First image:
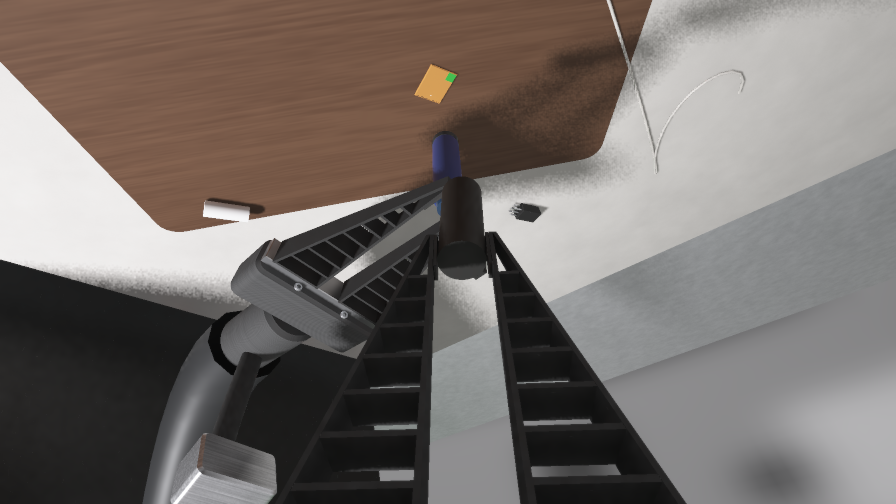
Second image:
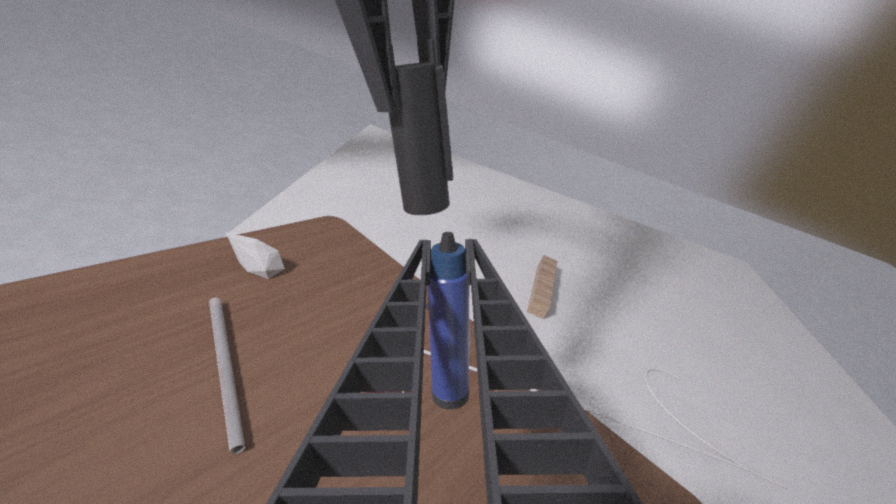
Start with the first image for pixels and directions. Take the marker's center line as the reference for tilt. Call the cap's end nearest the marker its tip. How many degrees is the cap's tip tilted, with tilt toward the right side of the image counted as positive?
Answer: 3°

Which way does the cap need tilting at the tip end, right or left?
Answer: Left

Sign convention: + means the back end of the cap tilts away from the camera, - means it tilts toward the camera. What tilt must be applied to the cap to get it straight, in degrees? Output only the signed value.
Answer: +4

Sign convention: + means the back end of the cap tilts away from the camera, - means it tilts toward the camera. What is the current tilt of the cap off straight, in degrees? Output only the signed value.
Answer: -4

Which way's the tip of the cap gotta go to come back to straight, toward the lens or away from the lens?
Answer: Toward

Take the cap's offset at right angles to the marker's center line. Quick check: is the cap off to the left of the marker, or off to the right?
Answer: It's off to the right.

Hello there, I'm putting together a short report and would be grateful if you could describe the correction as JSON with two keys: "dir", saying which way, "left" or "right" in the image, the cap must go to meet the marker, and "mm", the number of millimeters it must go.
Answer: {"dir": "left", "mm": 6.4}

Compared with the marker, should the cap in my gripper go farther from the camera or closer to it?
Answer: It should go farther from the camera.
